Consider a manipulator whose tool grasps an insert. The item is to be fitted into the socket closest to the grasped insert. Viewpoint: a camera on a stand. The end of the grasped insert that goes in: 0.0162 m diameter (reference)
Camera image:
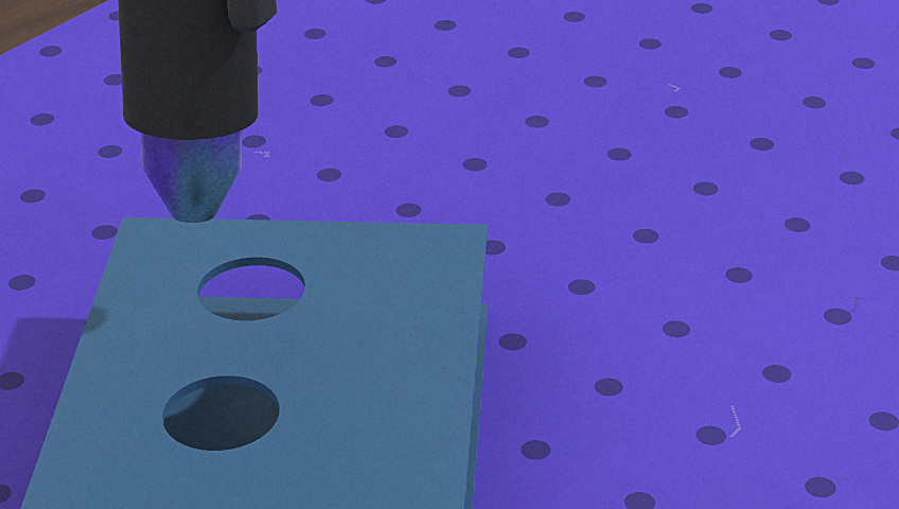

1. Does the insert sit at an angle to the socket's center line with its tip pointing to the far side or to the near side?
near side
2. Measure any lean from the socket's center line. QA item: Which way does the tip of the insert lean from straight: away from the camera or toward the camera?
The tip leans 9° toward the camera.
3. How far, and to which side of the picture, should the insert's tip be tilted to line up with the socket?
4° to the right
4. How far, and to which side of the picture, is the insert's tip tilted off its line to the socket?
4° to the left
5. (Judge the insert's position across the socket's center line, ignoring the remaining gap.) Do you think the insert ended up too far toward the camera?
Yes
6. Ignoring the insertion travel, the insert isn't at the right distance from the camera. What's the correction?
Move it farther from the camera.
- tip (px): [193, 213]
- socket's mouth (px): [251, 288]
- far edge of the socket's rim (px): [247, 257]
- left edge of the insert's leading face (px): [171, 214]
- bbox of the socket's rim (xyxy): [197, 257, 305, 320]
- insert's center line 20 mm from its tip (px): [190, 99]
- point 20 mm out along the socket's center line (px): [242, 190]
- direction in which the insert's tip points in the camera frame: [-0.03, 0.90, 0.43]
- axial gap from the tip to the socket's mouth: 18 mm
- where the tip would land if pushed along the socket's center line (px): [203, 301]
